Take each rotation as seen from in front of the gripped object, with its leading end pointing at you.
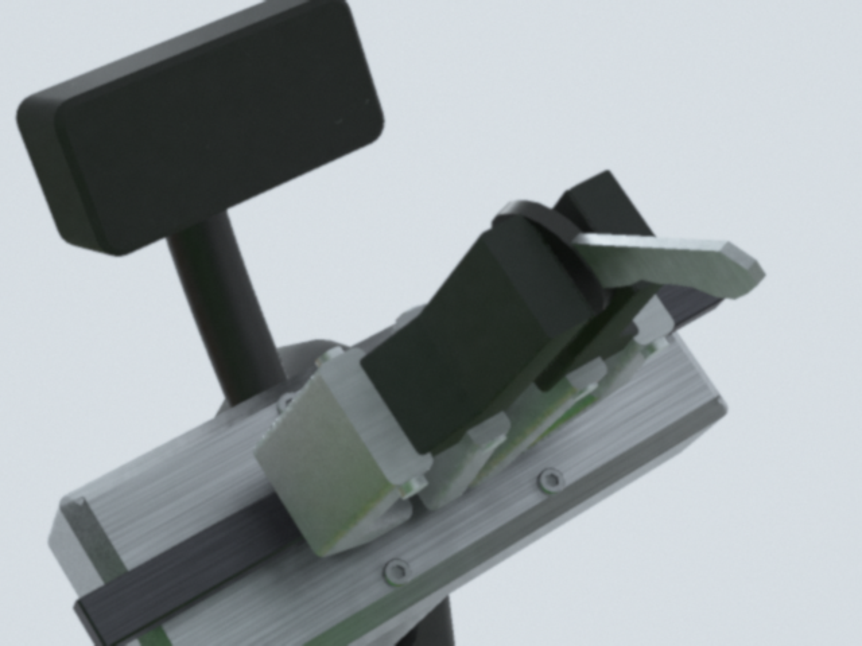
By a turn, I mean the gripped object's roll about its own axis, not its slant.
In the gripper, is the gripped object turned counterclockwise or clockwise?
counterclockwise
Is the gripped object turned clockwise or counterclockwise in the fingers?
counterclockwise
